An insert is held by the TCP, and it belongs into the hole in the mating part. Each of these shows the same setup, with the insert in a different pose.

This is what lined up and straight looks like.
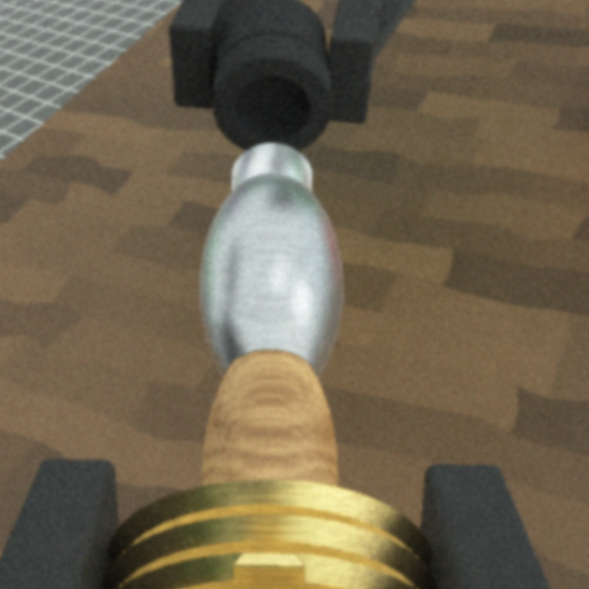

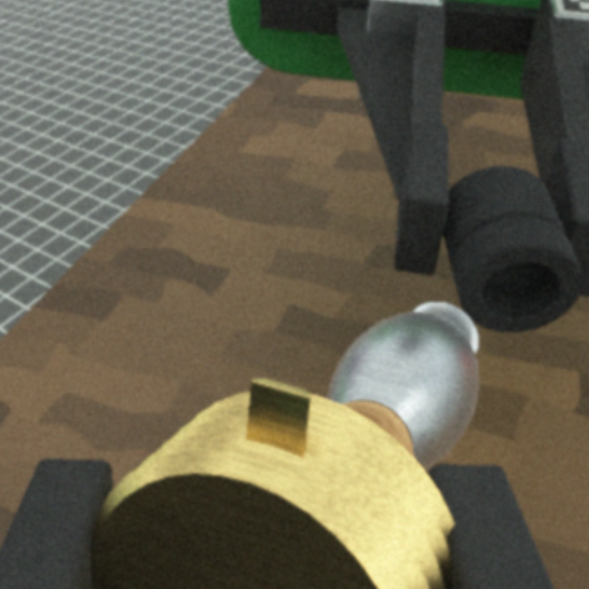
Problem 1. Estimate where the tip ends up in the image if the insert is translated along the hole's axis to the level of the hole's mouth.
[434, 305]

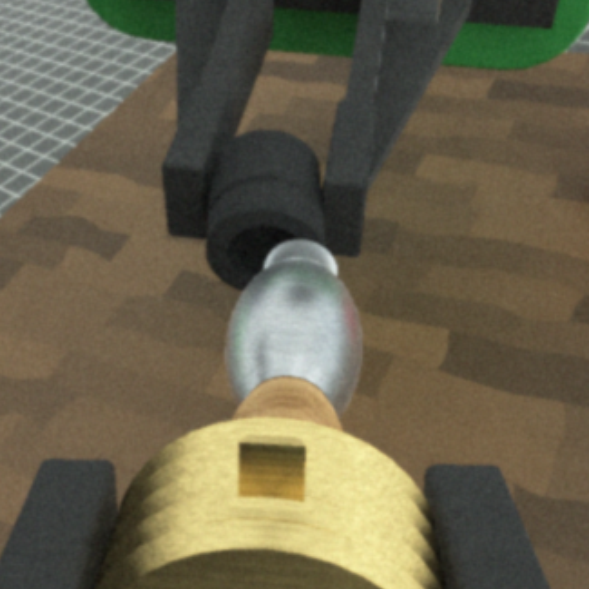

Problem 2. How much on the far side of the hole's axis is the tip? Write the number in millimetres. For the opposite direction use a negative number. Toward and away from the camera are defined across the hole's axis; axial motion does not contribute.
0

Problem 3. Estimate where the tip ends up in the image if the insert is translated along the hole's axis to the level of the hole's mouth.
[300, 256]

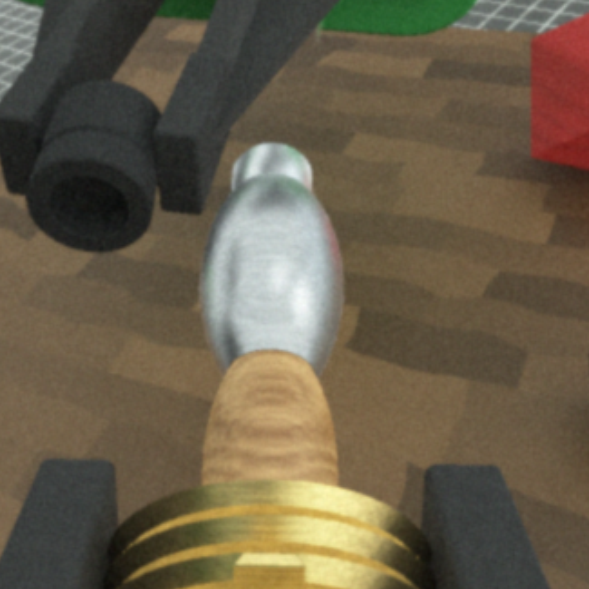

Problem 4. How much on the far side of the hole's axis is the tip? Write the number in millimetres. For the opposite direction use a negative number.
-12

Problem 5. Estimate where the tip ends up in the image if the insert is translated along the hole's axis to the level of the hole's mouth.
[271, 172]
